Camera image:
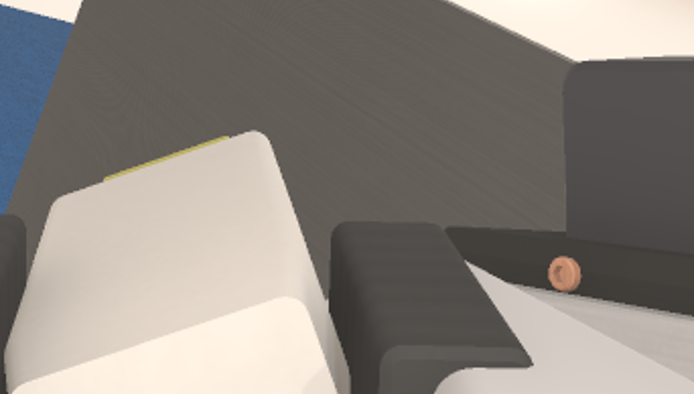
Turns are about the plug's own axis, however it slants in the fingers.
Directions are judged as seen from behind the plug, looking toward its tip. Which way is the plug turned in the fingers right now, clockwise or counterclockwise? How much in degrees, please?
Counterclockwise, 21°
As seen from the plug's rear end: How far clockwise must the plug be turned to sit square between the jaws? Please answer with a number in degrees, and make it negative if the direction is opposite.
21
